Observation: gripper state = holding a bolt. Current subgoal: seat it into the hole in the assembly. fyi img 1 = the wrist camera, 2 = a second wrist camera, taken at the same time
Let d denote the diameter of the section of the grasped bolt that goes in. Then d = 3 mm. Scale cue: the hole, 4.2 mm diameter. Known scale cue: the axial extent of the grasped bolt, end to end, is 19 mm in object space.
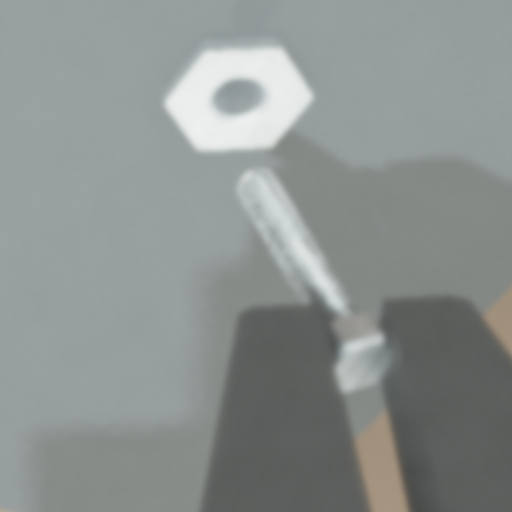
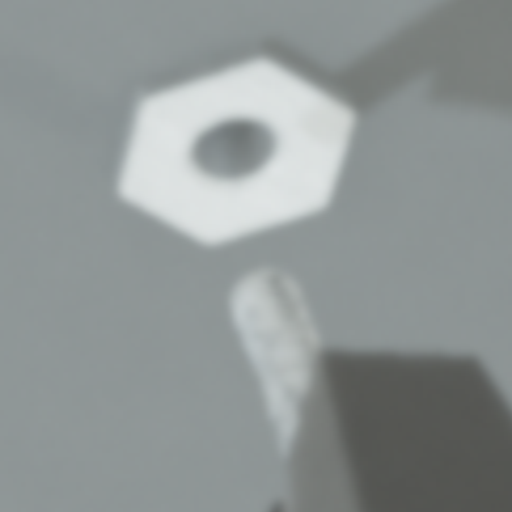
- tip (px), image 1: [255, 183]
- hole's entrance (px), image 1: [238, 100]
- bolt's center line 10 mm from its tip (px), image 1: [308, 274]
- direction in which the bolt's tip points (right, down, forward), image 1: [-0.29, -0.67, 0.69]
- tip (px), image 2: [264, 297]
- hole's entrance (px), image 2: [236, 154]
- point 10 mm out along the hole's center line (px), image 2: [268, 303]
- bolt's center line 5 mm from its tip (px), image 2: [285, 354]
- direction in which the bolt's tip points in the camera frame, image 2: [-0.06, -0.52, 0.85]
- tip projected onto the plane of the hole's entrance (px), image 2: [233, 154]
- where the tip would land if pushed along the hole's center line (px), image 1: [238, 99]
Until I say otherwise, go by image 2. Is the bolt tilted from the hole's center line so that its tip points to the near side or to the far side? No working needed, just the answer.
far side
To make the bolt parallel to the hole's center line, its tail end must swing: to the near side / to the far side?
far side
